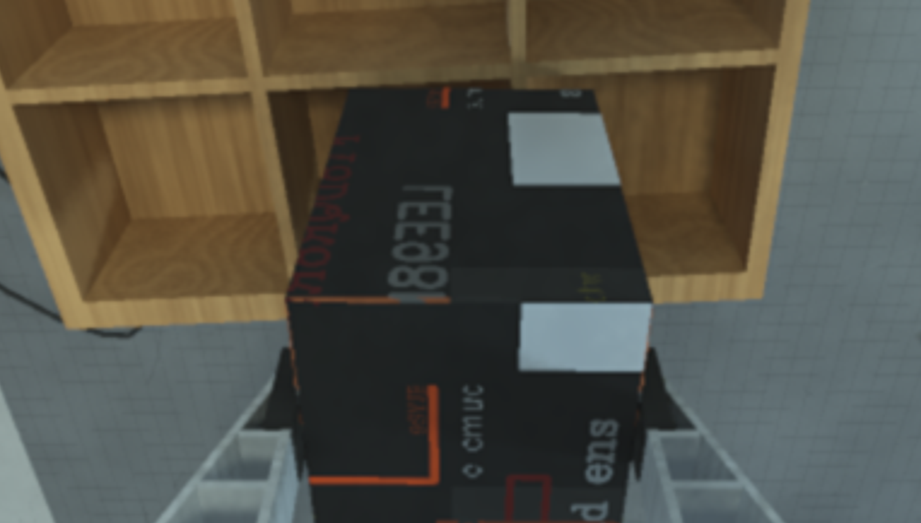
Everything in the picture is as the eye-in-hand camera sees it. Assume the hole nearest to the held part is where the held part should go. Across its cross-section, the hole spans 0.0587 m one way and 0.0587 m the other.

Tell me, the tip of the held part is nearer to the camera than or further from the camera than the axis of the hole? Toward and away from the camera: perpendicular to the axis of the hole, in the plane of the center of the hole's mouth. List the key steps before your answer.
Tip at [470, 196], hole at [400, 193]
Gap along the axis ≈ 5.5 mm
Pushed straight in, it lands at [470, 186]
Its miss has a component of 11.4 px nearer to the camera
Scale that way ≈ 3.47 px/mm
Offset = 11.4 / 3.47 = 3.3 mm
Final answer: Nearer
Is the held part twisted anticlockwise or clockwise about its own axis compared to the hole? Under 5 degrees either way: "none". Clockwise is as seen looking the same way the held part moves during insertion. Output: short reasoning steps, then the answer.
Across its tip, its midline runs from [357, 196] to [584, 197]
Matched to the hole, that would run from [358, 202] to [584, 191]
So it's rolled about 3° clockwise
Final answer: none
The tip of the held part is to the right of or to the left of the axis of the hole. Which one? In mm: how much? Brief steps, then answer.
Tip at [470, 196], hole at [400, 193]
Gap along the axis ≈ 5.5 mm
Pushed straight in, it lands at [470, 186]
Its miss has a component of 70.1 px to the right
Scale that way ≈ 3.91 px/mm
Offset = 70.1 / 3.91 = 17.9 mm
Final answer: 17.9 mm right
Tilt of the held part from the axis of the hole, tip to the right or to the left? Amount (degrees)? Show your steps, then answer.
Tip at [470, 196]
50 mm back along its center line: [469, 310]
If it were straight, that would be at [471, 314]
The difference has a component of 2.3 px to the left
At about 4.85 px/mm, that's 2.3 / 4.85 = 0.5 mm
Its rear end leans asin(0.5 / 50) = 1° that way, so its tip points to the right
Final answer: 1 degree right
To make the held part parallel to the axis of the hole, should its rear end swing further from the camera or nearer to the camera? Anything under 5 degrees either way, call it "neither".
neither
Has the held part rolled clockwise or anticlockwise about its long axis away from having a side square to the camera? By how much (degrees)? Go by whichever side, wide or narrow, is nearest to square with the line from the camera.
0 degrees
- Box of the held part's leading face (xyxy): [349, 87, 593, 292]
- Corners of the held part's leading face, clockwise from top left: [349, 87], [593, 88], [576, 292], [364, 290]
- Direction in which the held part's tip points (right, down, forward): [0.01, -0.57, 0.82]
